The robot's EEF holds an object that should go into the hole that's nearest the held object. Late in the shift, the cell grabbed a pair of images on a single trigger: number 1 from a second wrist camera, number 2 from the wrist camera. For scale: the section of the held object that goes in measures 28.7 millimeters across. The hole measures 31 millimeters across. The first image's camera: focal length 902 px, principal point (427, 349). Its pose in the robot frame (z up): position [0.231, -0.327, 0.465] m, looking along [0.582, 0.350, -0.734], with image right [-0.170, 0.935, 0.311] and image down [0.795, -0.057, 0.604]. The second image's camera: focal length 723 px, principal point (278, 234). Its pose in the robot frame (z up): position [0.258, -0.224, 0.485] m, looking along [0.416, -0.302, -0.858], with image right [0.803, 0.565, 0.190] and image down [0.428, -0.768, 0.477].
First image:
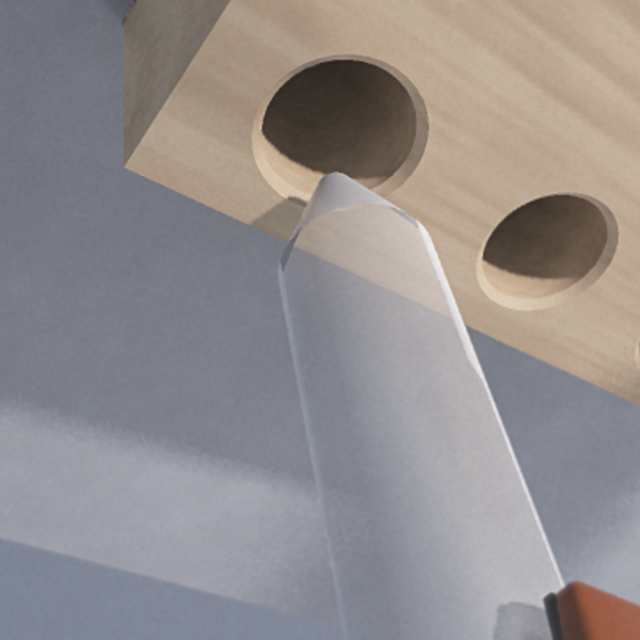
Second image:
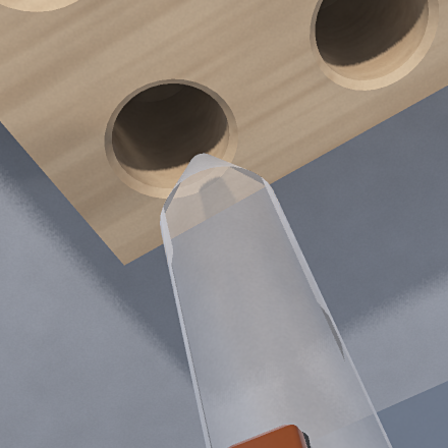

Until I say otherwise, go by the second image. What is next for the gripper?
Move the object 0.57 cm left and 0.74 cm closer to the camera. Then slide it straight in.
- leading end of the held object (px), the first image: (334, 187)
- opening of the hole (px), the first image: (342, 138)
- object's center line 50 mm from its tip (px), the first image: (384, 363)
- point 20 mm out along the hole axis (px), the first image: (360, 197)
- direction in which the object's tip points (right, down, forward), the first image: [-0.23, -0.69, 0.68]
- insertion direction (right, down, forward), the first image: [-0.23, -0.69, 0.68]
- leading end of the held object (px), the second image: (202, 165)
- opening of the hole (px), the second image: (172, 141)
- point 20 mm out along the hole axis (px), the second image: (183, 180)
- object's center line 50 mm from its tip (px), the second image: (241, 282)
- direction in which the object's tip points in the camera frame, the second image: [-0.25, -0.57, 0.78]
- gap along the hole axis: 0.34 cm
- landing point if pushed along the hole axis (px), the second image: (200, 159)
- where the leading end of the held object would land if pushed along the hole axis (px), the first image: (331, 178)
